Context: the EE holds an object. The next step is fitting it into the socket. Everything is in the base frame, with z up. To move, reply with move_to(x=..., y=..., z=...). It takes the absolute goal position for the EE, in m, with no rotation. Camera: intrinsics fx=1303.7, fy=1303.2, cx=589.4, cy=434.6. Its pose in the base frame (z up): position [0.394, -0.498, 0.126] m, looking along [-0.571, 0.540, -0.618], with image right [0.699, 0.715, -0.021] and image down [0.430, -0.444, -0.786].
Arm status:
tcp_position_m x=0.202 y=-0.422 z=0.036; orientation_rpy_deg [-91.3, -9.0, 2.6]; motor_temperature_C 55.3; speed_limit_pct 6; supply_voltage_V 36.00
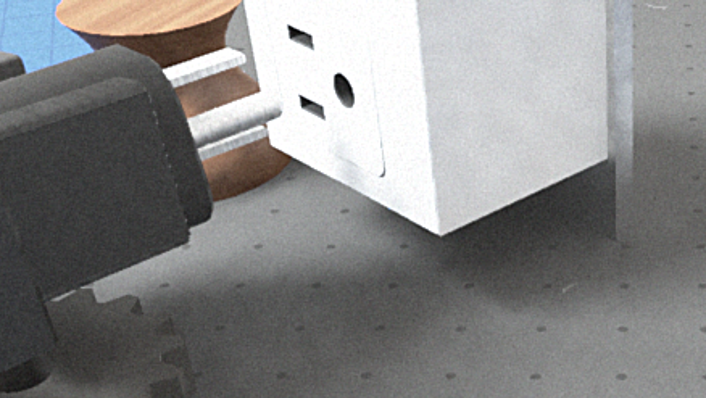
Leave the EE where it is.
move_to(x=0.202, y=-0.422, z=0.036)

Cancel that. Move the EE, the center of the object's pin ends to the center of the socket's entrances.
move_to(x=0.203, y=-0.410, z=0.035)
